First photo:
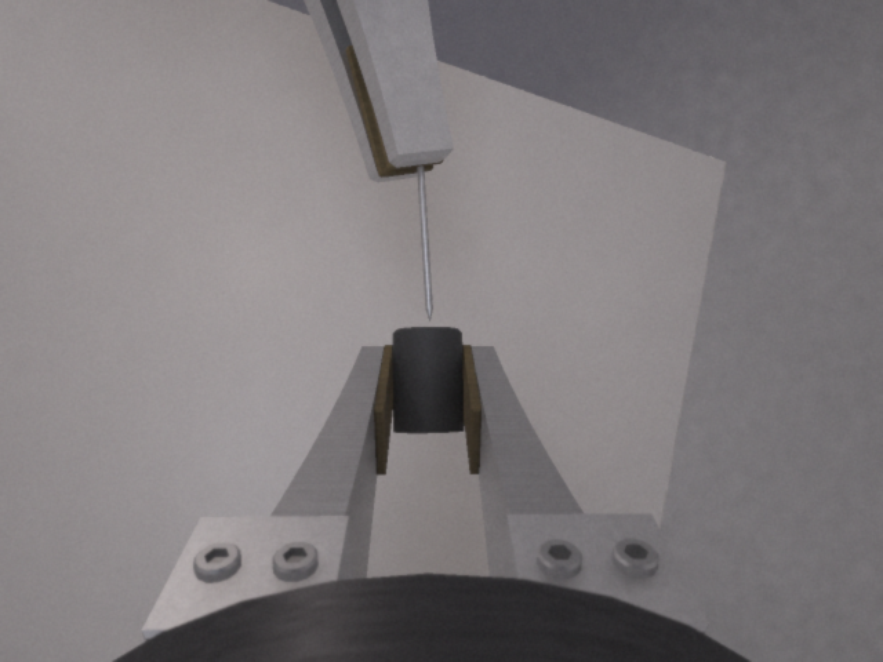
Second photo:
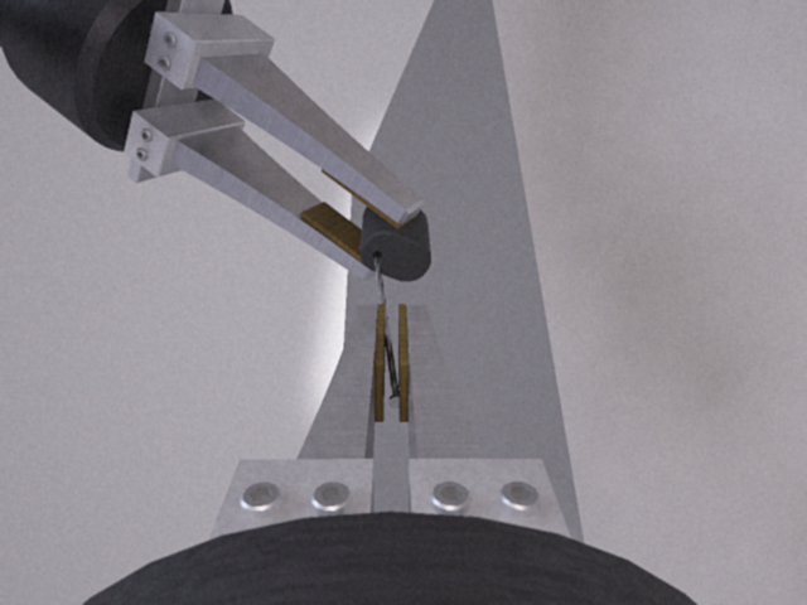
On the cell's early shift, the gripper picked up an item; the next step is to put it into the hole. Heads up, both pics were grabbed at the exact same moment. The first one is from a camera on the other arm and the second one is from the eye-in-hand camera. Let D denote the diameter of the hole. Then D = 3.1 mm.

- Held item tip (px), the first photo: (429, 320)
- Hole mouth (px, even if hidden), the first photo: (433, 328)
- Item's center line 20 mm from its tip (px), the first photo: (425, 242)
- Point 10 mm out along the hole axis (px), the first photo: (432, 288)
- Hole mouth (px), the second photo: (377, 255)
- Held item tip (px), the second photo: (376, 256)
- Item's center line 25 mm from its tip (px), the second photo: (382, 302)
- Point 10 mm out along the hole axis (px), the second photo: (376, 272)
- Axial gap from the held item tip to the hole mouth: 2.1 mm
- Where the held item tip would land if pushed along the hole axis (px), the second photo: (376, 252)
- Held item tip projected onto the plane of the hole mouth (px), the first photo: (430, 328)
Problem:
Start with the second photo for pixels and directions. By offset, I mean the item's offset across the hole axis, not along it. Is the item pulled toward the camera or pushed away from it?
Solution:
pulled
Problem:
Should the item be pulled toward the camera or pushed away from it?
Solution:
pushed
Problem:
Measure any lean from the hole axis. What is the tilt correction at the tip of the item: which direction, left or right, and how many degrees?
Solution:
Right, 6°
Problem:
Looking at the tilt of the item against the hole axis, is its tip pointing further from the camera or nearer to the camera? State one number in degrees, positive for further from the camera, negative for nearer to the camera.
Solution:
0
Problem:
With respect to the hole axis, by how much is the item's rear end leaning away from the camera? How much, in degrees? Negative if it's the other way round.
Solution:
0
